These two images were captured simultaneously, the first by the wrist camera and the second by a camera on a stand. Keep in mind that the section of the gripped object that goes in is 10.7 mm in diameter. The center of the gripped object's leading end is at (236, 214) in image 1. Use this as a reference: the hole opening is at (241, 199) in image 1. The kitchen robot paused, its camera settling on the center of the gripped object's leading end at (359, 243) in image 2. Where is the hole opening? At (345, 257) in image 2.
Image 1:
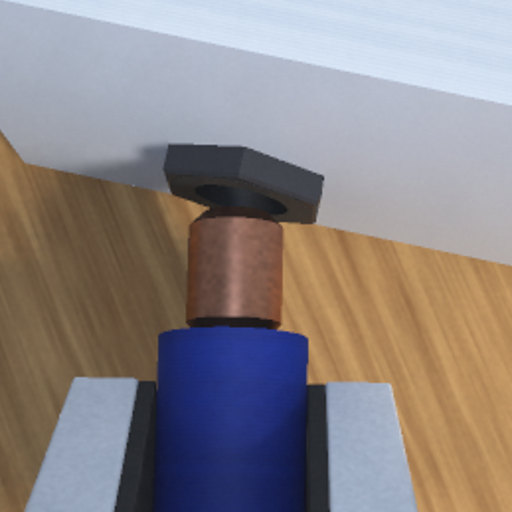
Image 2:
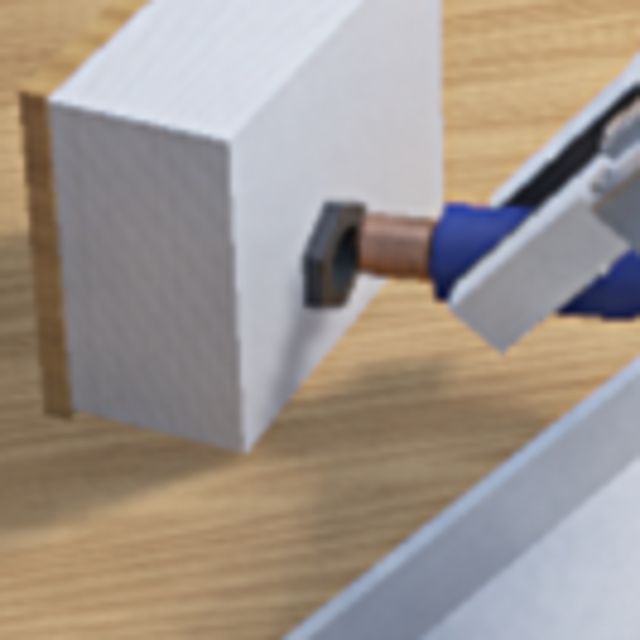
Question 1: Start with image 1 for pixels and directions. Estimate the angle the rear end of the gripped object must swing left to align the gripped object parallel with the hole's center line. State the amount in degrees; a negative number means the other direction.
11
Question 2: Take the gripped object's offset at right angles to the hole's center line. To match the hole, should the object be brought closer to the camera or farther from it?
Farther
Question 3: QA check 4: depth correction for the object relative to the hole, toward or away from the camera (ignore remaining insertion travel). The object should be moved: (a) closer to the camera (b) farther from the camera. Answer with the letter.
b
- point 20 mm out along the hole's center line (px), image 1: (203, 368)
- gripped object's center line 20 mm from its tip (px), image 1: (232, 392)
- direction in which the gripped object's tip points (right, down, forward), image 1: [0.02, -0.99, 0.16]
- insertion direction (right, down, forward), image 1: [0.21, -0.97, 0.16]
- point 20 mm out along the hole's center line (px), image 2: (457, 283)
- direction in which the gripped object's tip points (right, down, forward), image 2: [-0.99, -0.09, 0.14]
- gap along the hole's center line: 2.5 mm
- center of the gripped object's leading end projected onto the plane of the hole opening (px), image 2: (345, 239)
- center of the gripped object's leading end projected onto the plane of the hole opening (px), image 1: (241, 193)
